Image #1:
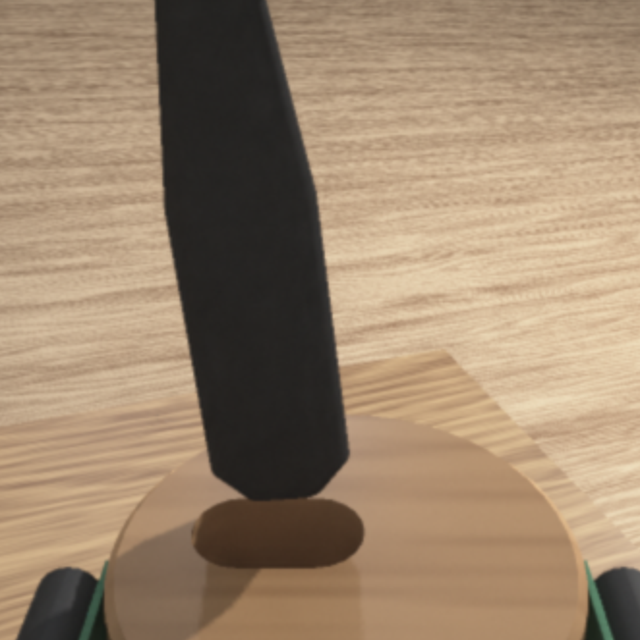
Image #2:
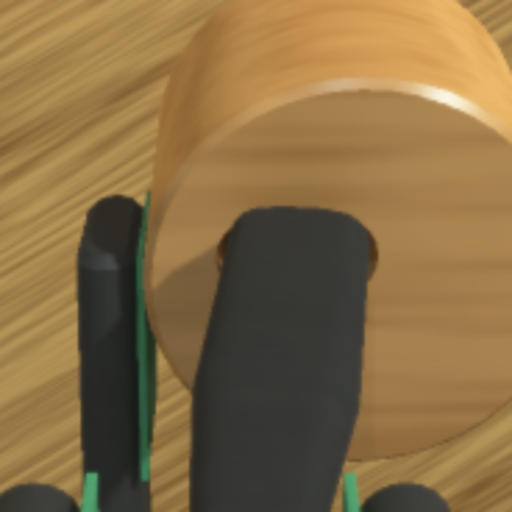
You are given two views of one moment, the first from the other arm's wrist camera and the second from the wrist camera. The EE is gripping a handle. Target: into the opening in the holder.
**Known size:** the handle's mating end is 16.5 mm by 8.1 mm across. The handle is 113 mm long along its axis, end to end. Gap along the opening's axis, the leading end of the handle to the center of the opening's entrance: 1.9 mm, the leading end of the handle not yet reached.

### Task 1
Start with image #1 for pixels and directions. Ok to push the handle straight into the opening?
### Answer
Not yet. Swing the handle's rear end 6.0° right and 2.9° towards the camera, pivoting on its leading end. Move the handle 5.4 mm towards the camera. Then push it straight in.
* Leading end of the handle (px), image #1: (284, 486)
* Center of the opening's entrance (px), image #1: (278, 531)
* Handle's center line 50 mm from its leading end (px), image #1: (223, 87)
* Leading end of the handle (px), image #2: (301, 225)
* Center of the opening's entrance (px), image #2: (297, 257)
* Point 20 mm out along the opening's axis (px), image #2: (303, 350)
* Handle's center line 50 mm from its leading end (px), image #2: (263, 477)
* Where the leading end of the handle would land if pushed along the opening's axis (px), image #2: (301, 217)
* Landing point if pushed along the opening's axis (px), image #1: (284, 499)

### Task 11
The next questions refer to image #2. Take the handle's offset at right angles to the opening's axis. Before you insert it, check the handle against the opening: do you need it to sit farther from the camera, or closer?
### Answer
Farther

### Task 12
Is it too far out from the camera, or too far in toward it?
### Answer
Too far in toward the camera, 5.4 mm.
